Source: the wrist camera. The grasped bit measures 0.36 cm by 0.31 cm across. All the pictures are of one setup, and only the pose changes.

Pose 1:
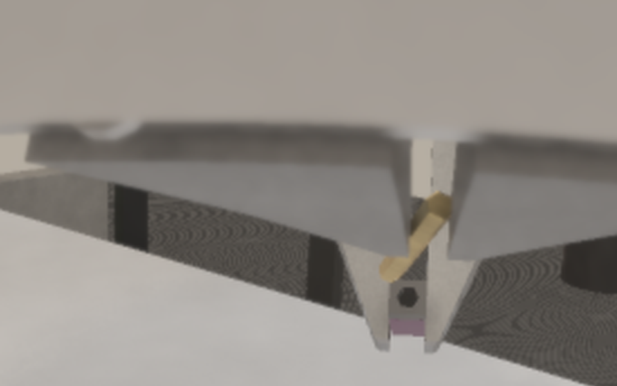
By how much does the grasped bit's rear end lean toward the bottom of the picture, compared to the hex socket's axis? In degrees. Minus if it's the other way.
0
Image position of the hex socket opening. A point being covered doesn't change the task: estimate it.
(407, 297)

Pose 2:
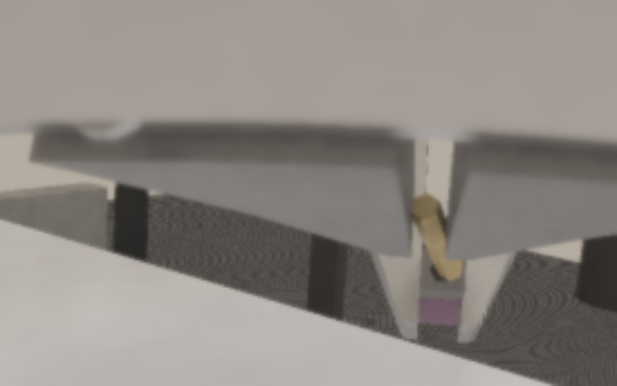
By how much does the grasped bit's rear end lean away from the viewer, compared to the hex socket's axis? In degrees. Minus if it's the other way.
-5
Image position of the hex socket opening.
(443, 269)

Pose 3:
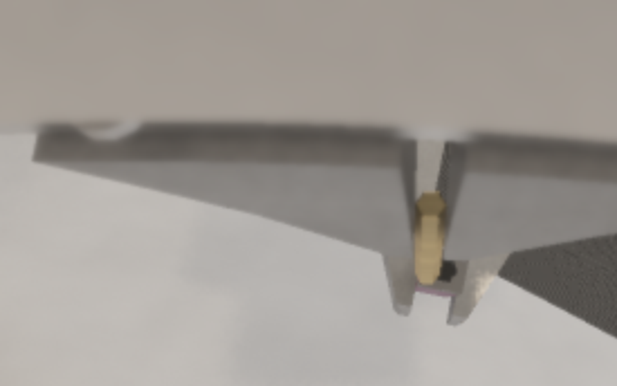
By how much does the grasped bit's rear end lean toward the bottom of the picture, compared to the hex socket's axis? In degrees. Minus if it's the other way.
-11
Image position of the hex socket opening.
(444, 269)

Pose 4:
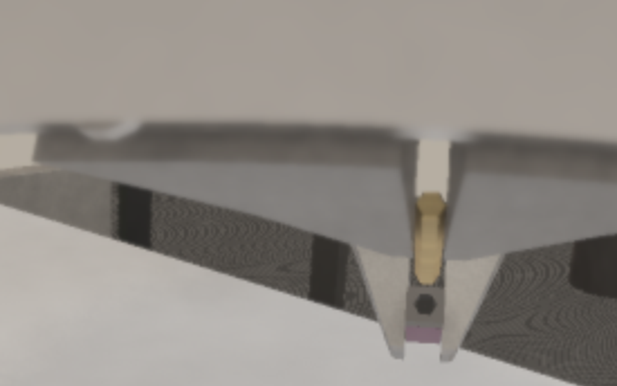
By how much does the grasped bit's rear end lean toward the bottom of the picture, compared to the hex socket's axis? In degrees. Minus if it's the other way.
0
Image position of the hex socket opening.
(425, 304)

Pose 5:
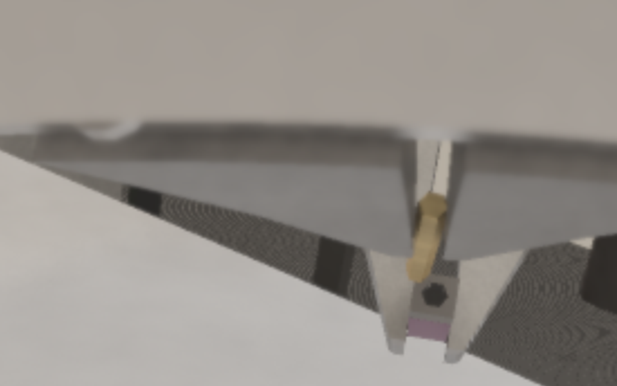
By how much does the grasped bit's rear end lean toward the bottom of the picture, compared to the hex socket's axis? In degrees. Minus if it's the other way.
0
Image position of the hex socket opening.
(434, 294)

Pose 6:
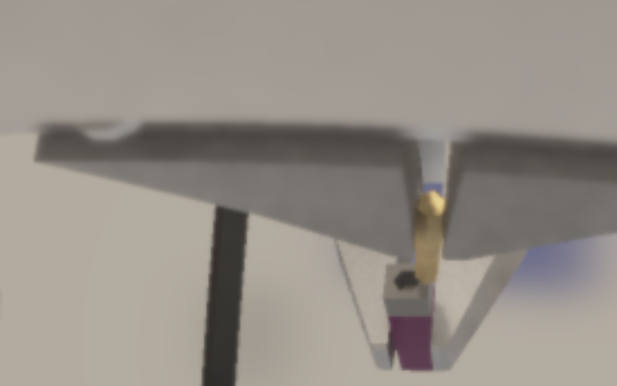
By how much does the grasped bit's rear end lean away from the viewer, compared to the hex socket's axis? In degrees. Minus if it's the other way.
-21
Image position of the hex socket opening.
(406, 280)

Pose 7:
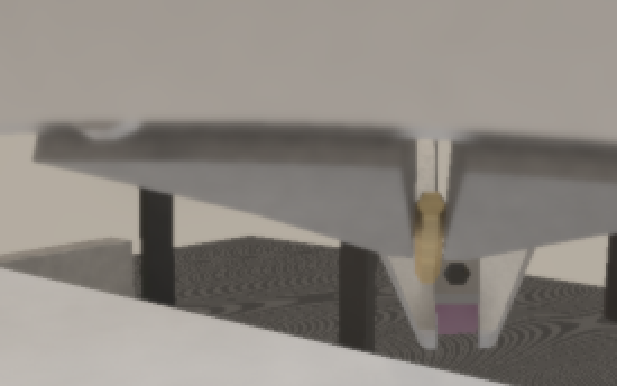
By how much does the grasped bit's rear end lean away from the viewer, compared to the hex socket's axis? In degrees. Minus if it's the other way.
-5
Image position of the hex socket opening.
(457, 273)
